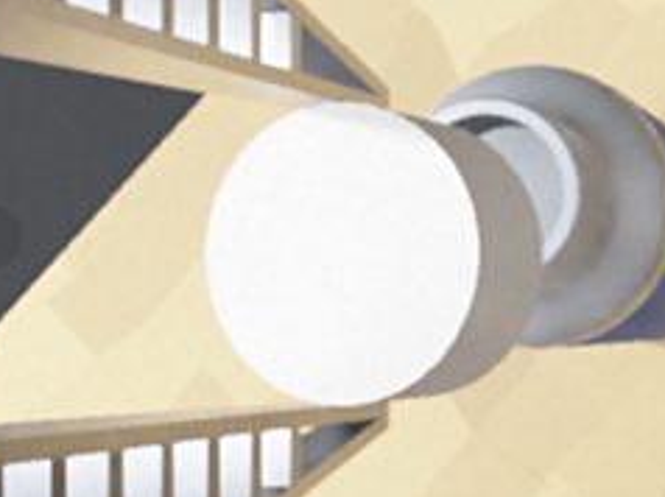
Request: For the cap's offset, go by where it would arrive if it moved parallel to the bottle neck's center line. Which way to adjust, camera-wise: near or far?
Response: Far.

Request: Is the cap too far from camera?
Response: No

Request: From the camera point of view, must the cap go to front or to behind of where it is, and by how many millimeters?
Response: To behind, 1.6 mm

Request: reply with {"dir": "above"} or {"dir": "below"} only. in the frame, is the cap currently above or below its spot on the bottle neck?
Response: {"dir": "below"}

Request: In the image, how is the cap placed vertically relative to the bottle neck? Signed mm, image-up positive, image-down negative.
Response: -7.9 mm

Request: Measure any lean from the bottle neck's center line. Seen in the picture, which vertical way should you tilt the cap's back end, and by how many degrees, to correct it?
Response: Up, 2°

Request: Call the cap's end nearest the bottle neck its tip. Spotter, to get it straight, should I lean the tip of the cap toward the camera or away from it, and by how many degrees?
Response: Away from the camera, 11°
